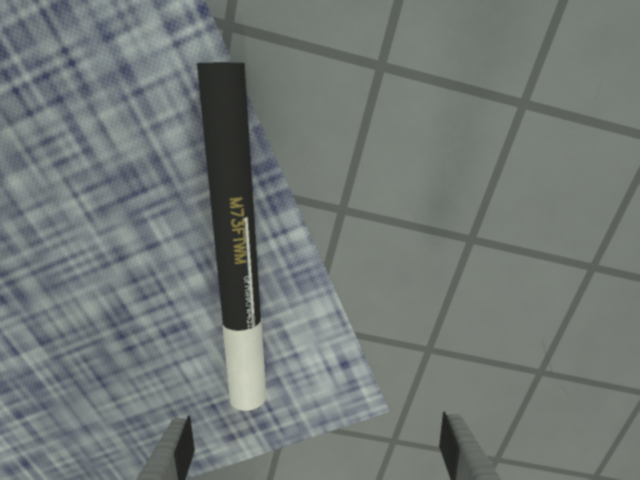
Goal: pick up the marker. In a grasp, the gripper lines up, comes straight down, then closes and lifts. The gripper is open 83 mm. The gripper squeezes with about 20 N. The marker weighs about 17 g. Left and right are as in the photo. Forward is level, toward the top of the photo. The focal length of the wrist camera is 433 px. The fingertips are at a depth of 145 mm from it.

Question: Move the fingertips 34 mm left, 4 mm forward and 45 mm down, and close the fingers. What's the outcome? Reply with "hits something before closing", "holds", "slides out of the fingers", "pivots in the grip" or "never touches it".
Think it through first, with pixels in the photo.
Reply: Open fingertips: (140, 345) and (334, 343)
Their height above the table: 8 mm
Way in: clear.
The fingers overlap it by 8 mm from their tips.
Width at the pads: 15 mm
Once gripped, the pads press on it about 5° from head-on.
Weight: about 17 g
Center of mass: (236, 255), 41 mm horizontally from the middle of where it's gripped
The pads can hold that.
Answer: holds

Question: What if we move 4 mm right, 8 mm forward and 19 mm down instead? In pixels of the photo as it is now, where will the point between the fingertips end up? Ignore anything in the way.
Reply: (326, 374)

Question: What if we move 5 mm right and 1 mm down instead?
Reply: (331, 429)

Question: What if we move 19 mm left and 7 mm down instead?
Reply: (261, 416)
